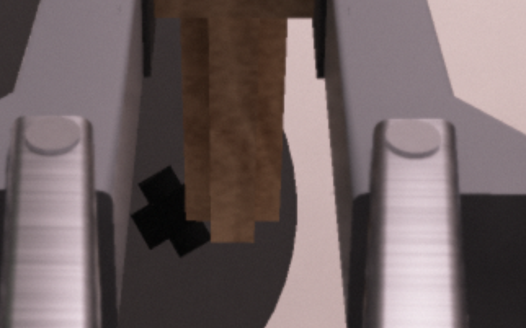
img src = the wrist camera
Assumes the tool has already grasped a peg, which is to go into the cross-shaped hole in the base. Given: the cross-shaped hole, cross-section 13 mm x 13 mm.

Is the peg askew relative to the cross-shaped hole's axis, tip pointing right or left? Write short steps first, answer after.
Tip at (232, 203)
30 mm back along its center line: (233, 63)
If it were straight, that would be at (306, 158)
The difference has a component of 61.5 px left
At about 7.69 px/mm, that's 61.5 / 7.69 = 8.0 mm
Its tail end leans asin(8.0 / 30) = 15° that way, so its tip points right
Answer: Right
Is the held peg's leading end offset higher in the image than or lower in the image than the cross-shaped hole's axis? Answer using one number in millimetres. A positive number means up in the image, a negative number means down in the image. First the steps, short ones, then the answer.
Tip at (232, 203), cross-shaped hole at (175, 211)
Gap along the axis ≈ 24.2 mm
Pushed straight in, it lands at (185, 231)
Its miss has a component of 19.4 px down in the image
Scale that way ≈ 6.57 px/mm
Offset = 19.4 / 6.57 = 3.0 mm
Answer: -3.0
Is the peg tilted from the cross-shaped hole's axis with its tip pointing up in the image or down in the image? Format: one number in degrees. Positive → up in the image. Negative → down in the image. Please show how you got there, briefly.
Tip at (232, 203)
30 mm back along its center line: (233, 63)
If it were straight, that would be at (306, 158)
The difference has a component of 97.8 px up in the image
At about 7.93 px/mm, that's 97.8 / 7.93 = 12.3 mm
Its tail end leans asin(12.3 / 30) = 24° that way, so its tip points down in the image
Answer: -24
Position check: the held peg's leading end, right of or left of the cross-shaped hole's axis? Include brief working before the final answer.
Tip at (232, 203), cross-shaped hole at (175, 211)
Gap along the axis ≈ 24.2 mm
Pushed straight in, it lands at (185, 231)
Its miss has a component of 10.6 px right
Scale that way ≈ 6.29 px/mm
Offset = 10.6 / 6.29 = 1.7 mm
Answer: Right
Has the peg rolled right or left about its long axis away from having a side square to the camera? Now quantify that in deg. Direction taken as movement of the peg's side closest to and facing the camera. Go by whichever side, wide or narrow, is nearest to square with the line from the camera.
0 degrees
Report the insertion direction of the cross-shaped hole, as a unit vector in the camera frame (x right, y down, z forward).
[-0.29, 0.37, 0.88]
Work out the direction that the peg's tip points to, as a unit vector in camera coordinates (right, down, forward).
[0.00, 0.73, 0.68]
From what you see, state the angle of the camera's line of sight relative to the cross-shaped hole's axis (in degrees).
18 degrees
